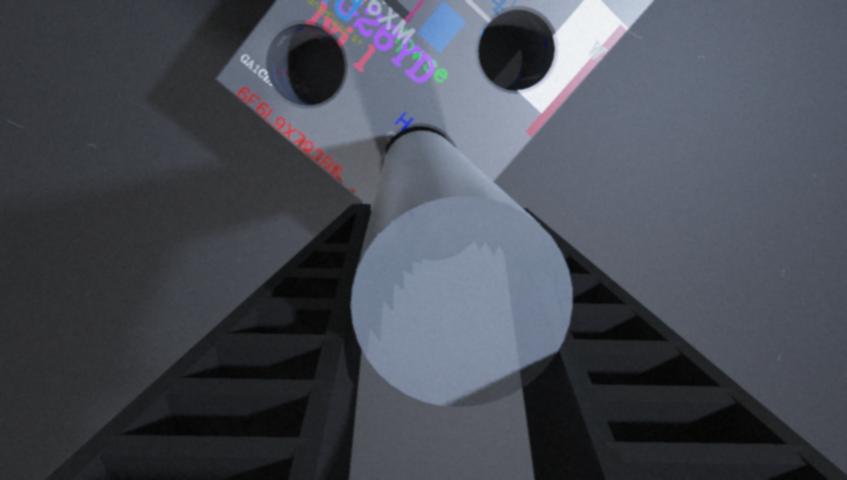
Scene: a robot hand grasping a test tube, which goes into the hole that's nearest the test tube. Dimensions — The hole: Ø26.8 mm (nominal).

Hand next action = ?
It's lined up and straight, so slide it straight in.
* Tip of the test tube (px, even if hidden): (421, 169)
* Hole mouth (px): (419, 164)
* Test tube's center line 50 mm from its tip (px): (428, 193)
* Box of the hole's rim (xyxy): [381, 126, 456, 201]
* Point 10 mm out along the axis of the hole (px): (420, 167)
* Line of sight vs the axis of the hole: 6°
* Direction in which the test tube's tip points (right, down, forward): [-0.05, -0.24, 0.97]
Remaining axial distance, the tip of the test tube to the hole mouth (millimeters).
Hard to tell when looking along the axis: probably 6 to 29 mm. A side view would settle it.
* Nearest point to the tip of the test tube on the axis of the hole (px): (421, 169)
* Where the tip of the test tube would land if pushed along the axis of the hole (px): (420, 164)
